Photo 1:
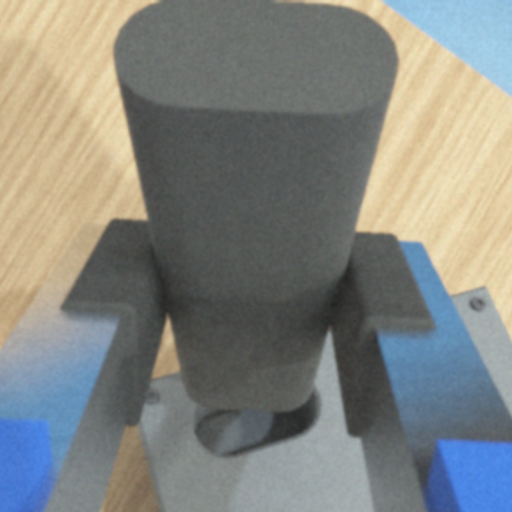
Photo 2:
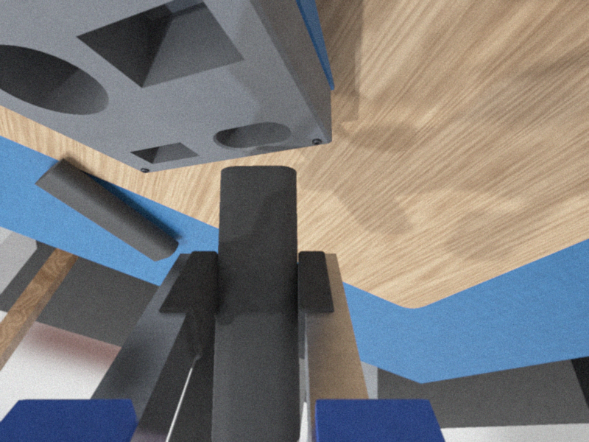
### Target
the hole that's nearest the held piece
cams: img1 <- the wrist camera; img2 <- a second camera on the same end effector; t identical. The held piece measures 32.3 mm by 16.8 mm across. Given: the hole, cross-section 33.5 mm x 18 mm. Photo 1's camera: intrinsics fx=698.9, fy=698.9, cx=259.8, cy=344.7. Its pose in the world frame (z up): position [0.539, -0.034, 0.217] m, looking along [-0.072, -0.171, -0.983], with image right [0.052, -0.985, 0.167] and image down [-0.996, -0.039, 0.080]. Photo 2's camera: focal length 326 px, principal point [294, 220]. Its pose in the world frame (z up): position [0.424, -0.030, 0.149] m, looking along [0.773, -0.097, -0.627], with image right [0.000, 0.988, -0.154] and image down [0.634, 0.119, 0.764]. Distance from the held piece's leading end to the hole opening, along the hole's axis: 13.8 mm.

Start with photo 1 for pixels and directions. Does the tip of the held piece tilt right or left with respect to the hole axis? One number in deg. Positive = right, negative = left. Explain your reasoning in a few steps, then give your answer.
Tip at [248, 377]
50 mm back along its center line: [250, 277]
If it were straight, that would be at [253, 288]
The difference has a component of 3.9 px left
At about 5.58 px/mm, that's 3.9 / 5.58 = 0.7 mm
Its rear end leans asin(0.7 / 50) = 1° that way, so its tip points right
=> +1
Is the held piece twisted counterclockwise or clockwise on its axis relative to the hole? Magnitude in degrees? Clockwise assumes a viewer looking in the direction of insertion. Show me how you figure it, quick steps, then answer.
Across its tip, its midline runs from [183, 374] to [313, 380]
Matched to the hole, that would run from [185, 395] to [309, 360]
So it's rolled about 20° clockwise
=> 20° clockwise
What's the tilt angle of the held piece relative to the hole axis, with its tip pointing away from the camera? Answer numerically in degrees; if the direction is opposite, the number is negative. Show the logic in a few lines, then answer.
Tip at [248, 377]
50 mm back along its center line: [250, 277]
If it were straight, that would be at [253, 288]
The difference has a component of 10.4 px away from the camera
At about 5.01 px/mm, that's 10.4 / 5.01 = 2.1 mm
Its rear end leans asin(2.1 / 50) = 2° that way, so its tip points toward the camera
=> -2
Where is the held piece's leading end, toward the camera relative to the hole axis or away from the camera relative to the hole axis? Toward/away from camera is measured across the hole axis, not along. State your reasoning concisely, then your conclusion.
Photo 1: tip at [248, 377], hole at [255, 412]
Photo 2: tip at [258, 172], hole at [252, 137]
Let g be the gap along the axis, d the offset away from photo 1's camera, and s the offset to the right in photo 1
s ≈ -2.5 mm
In photo 1 it looks 8.1 mm out along the axis: 0.28 g + 0.96 d + 0.02 s = 8.1
In photo 2 it looks 14.2 mm out along the axis: 0.88 g + 0.46 d + 0.05 s = 14.2
Solving: g = 14.0 mm, d = 4.4 mm
=> away
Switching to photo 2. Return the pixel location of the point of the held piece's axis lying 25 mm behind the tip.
[258, 230]
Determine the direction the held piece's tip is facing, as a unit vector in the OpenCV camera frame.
[-0.01, -0.98, 0.20]
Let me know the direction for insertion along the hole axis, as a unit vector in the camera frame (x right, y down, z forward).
[0.00, -0.97, 0.24]
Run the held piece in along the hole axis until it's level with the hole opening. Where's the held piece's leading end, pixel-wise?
[259, 143]
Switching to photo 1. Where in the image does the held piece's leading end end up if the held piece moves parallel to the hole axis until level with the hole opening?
[247, 394]
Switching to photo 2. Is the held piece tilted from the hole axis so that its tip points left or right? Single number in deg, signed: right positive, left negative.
-1
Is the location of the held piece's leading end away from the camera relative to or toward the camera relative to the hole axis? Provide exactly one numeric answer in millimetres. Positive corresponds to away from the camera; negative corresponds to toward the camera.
+4.3
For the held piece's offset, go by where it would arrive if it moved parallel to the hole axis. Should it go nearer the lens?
Yes
